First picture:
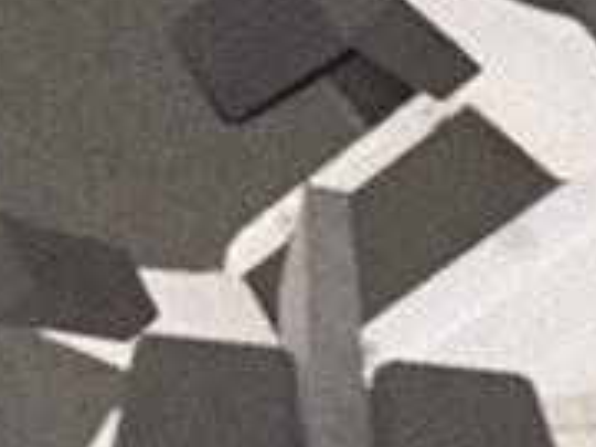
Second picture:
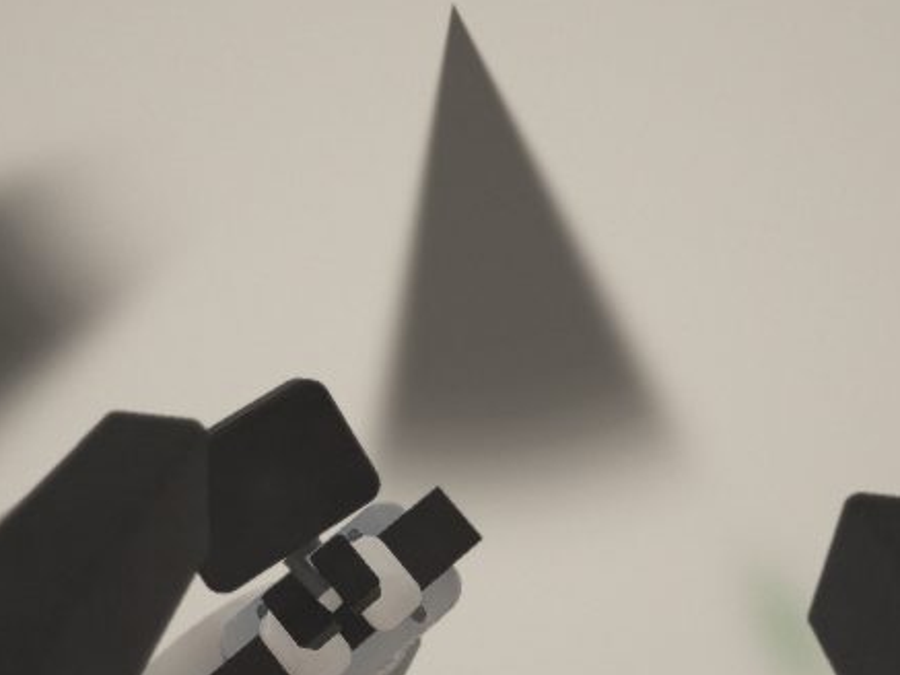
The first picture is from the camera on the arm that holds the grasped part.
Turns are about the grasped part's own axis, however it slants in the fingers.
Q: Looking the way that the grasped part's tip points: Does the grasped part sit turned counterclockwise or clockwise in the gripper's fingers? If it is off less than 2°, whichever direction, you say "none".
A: clockwise
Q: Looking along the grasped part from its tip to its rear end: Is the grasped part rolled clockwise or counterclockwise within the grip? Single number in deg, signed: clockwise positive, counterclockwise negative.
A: -4.4
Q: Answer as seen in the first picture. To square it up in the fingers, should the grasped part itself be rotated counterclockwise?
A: yes
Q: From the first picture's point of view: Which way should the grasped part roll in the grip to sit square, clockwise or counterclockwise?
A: counterclockwise
